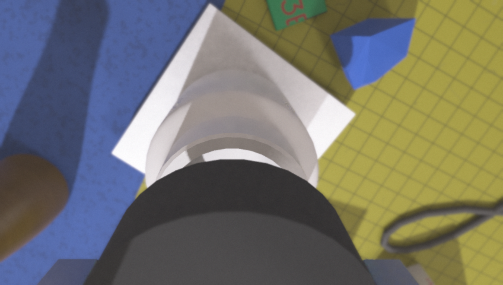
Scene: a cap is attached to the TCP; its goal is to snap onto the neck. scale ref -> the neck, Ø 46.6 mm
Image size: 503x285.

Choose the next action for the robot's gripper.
It's lined up and straight, so slide it straight on.
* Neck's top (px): (232, 211)
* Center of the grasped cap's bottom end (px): (231, 269)
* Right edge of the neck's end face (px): (309, 211)
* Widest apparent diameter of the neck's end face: 156 px
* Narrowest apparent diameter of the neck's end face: 138 px
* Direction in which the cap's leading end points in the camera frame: [-0.04, -0.32, 0.95]
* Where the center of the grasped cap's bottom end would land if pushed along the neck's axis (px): (232, 211)
